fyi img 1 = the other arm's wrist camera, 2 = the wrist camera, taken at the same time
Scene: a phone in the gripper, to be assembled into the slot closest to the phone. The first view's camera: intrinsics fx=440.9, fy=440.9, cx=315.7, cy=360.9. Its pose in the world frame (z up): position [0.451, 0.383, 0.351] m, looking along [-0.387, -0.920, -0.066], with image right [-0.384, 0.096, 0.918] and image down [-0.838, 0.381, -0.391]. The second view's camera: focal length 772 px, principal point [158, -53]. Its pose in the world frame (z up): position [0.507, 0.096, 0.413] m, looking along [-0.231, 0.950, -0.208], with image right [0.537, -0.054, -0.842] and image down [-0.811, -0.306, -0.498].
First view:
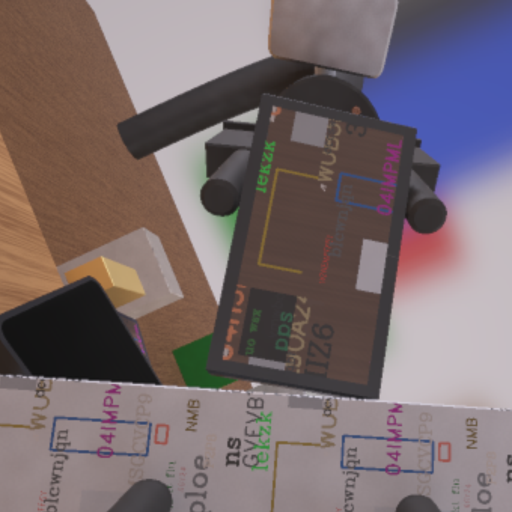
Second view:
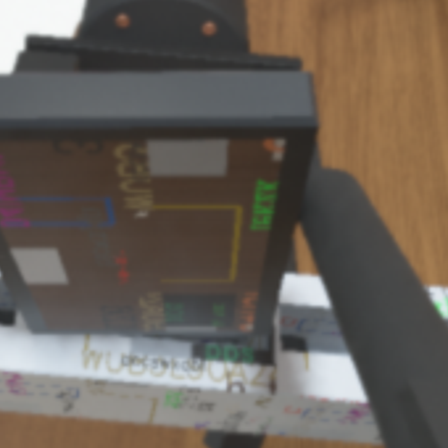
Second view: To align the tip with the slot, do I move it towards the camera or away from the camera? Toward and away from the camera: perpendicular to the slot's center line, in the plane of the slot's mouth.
away
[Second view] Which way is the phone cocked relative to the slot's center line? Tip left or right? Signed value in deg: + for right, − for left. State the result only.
6
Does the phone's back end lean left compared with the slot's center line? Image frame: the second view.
yes
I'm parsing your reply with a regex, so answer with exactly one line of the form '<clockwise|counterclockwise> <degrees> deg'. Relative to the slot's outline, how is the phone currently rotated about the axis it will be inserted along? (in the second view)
counterclockwise 3 deg
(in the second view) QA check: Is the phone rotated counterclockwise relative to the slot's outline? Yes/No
Yes
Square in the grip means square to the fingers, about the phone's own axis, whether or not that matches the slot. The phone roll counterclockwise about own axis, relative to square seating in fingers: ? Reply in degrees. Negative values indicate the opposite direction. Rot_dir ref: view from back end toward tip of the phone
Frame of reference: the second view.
3
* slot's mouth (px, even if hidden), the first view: [292, 396]
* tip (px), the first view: [292, 388]
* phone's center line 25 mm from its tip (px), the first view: [304, 317]
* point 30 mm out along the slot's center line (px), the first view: [299, 309]
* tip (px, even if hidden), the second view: [150, 315]
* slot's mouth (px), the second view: [149, 314]
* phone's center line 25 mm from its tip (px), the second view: [145, 280]
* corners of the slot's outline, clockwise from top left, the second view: [34, 280], [267, 301], [269, 350], [25, 328]
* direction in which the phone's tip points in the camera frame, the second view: [0.04, 0.67, 0.74]
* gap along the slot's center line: 2.9 mm
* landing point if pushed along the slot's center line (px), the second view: [150, 319]
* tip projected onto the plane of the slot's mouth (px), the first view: [291, 397]
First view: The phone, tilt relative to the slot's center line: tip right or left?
left
